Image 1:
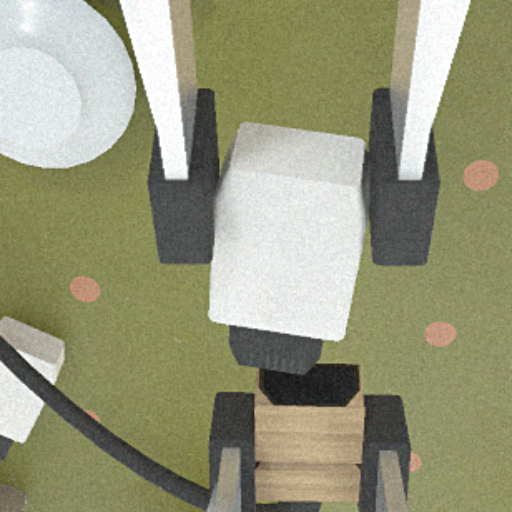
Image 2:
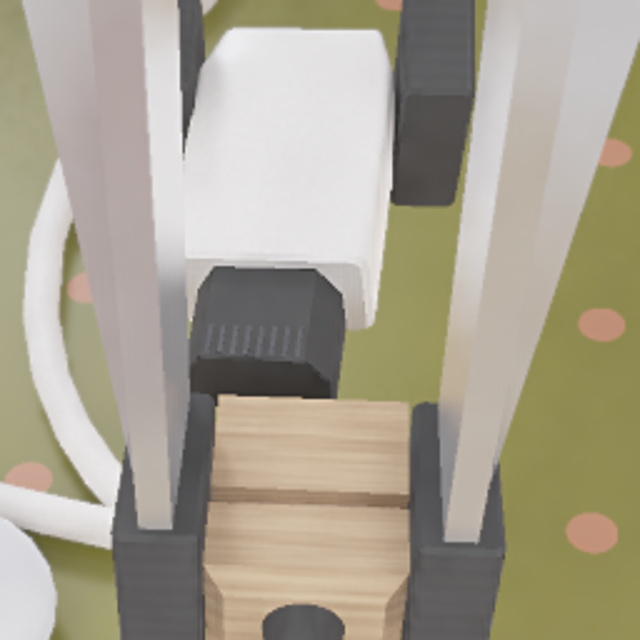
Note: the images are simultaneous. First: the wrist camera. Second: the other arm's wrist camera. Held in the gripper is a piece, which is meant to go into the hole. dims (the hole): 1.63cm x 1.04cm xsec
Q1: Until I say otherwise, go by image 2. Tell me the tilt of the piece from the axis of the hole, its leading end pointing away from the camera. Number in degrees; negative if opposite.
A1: 14

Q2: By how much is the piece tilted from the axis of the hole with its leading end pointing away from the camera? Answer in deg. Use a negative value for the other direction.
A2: 14

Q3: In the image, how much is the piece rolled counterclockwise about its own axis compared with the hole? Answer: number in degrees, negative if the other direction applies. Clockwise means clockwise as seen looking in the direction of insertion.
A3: -6

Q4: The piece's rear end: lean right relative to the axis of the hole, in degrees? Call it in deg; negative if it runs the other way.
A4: 4

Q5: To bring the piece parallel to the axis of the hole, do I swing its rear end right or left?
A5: left
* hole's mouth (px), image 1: [309, 384]
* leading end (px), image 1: [274, 348]
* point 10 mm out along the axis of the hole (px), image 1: [310, 338]
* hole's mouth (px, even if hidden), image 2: [311, 441]
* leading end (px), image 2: [257, 385]
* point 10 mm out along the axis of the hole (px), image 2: [314, 373]
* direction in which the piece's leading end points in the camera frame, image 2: [-0.14, 0.93, -0.34]
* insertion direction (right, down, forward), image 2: [-0.06, 0.82, -0.56]
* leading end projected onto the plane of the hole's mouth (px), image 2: [252, 439]
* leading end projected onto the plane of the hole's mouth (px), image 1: [274, 383]
